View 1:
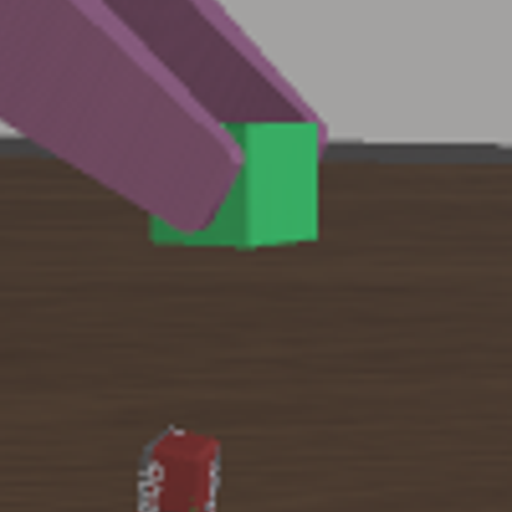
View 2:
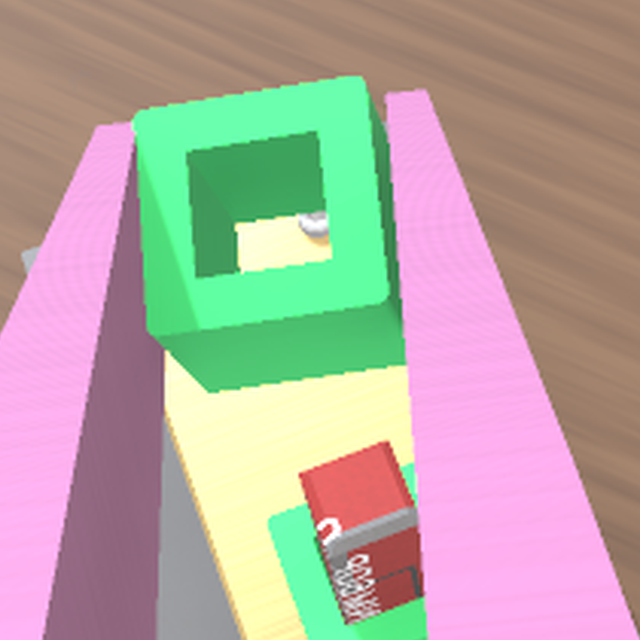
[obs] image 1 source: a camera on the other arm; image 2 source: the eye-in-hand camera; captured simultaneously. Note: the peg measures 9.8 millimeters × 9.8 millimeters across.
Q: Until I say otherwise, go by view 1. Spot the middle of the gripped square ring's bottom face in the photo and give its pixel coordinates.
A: (235, 241)
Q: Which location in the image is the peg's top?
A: (182, 440)
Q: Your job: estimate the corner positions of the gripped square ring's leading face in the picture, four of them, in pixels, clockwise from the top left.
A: (149, 242), (222, 234), (320, 239), (249, 248)
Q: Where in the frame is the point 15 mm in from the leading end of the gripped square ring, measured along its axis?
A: (234, 145)
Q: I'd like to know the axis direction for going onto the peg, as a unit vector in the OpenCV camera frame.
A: [-0.08, 0.97, 0.22]
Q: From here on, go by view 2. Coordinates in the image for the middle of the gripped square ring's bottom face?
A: (302, 273)
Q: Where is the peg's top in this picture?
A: (358, 493)
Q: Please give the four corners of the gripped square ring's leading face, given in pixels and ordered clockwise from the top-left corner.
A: (187, 188), (398, 154), (423, 363), (203, 395)
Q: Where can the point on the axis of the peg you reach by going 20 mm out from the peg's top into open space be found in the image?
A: (337, 406)
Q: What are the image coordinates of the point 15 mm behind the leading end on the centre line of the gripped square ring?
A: (266, 217)
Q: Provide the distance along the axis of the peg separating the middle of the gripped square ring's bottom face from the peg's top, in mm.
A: 35.0 mm
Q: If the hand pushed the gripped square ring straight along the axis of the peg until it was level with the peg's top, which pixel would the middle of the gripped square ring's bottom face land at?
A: (344, 442)
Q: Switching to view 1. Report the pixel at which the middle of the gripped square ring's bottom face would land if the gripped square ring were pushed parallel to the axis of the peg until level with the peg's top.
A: (214, 449)
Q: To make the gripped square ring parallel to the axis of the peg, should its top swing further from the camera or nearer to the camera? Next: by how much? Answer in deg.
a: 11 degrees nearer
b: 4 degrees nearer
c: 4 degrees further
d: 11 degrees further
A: a
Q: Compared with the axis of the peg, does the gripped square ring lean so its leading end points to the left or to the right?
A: right
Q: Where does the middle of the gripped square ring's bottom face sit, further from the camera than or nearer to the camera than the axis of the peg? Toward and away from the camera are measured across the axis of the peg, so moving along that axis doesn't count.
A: nearer
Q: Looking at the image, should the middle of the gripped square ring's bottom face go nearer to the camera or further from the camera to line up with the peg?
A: further
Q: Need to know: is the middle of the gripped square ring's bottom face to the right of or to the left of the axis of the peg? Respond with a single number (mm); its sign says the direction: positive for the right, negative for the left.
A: 5.2
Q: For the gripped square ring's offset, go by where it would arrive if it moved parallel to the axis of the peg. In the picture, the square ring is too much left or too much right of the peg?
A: Too much right
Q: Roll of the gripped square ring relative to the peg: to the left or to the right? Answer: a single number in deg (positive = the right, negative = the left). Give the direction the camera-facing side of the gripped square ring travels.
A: -16
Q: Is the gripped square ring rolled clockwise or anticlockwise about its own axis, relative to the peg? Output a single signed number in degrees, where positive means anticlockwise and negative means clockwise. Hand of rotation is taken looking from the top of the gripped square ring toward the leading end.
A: -16
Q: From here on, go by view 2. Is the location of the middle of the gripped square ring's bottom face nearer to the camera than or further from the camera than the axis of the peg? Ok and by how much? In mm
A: further, 5.8 mm
